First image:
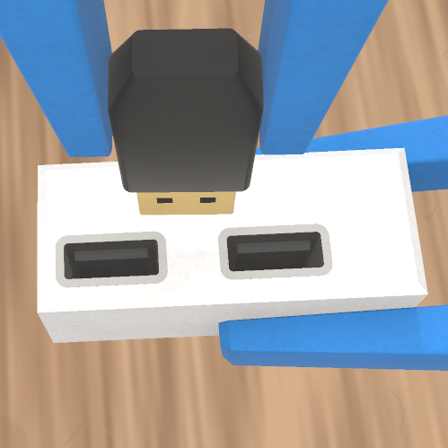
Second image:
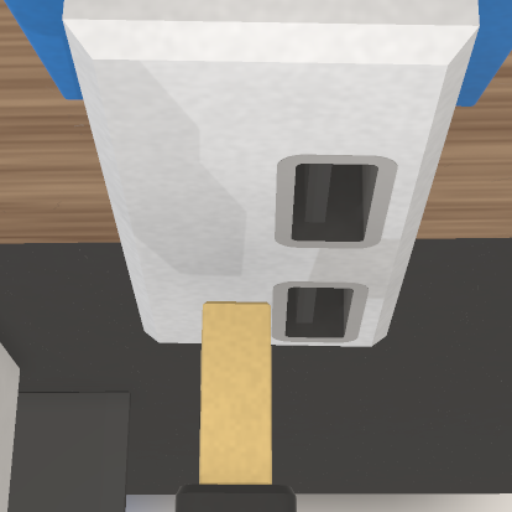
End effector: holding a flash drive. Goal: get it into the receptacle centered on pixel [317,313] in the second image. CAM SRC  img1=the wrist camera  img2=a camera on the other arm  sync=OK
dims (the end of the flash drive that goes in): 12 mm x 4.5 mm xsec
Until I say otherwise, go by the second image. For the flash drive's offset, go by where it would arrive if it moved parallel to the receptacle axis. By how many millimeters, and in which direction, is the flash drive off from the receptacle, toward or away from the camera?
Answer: 10.2 mm toward the camera
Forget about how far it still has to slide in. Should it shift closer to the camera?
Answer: No
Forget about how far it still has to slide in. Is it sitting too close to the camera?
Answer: Yes
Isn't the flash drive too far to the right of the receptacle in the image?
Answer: No
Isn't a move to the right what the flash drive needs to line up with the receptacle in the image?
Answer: Yes
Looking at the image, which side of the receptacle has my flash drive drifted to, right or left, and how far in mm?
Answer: Left, 6.2 mm
